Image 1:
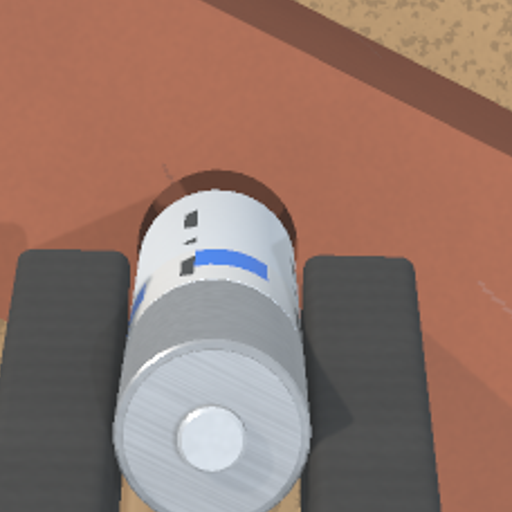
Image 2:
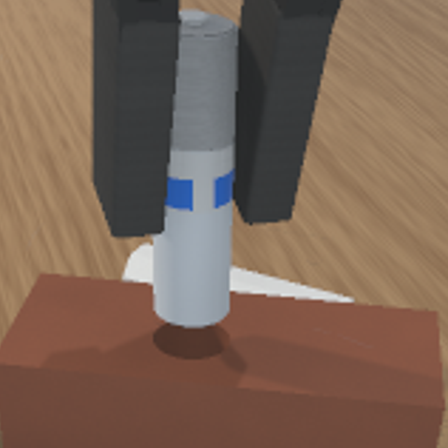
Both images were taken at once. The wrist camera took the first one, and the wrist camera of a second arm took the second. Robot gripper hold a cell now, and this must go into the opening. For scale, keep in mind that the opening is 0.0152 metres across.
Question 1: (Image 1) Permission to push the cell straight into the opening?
Yes. It's lined up and straight, so slide it straight in.

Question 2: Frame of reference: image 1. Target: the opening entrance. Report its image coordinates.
(217,248)

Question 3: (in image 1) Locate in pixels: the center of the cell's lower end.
(217,265)

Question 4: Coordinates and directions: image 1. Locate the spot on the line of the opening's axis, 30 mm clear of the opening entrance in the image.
(215,335)

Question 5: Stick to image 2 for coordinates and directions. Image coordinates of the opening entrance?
(191,338)

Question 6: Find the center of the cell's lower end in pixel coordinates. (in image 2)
(191,309)

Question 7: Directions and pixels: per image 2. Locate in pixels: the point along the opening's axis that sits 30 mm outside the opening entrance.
(192,187)

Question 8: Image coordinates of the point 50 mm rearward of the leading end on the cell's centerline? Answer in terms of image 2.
(192,22)

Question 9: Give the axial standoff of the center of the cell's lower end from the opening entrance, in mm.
6 mm

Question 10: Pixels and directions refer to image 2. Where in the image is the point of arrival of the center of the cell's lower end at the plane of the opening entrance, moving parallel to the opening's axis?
(191,338)

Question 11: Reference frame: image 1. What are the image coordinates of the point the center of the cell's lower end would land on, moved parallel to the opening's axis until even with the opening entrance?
(217,248)
